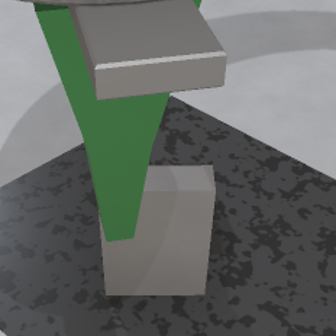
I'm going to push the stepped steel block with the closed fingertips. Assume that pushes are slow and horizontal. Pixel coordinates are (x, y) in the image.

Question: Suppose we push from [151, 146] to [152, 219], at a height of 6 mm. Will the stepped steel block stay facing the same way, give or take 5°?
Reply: Yes
